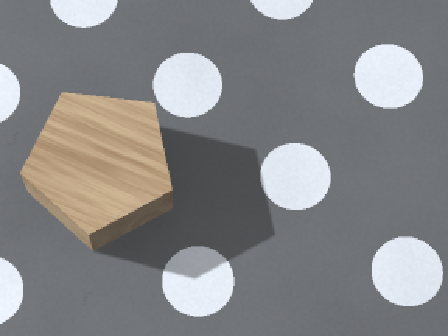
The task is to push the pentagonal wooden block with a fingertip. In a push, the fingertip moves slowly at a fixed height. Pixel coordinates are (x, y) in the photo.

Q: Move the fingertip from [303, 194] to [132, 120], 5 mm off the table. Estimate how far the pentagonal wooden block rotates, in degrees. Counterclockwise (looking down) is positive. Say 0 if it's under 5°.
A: 24
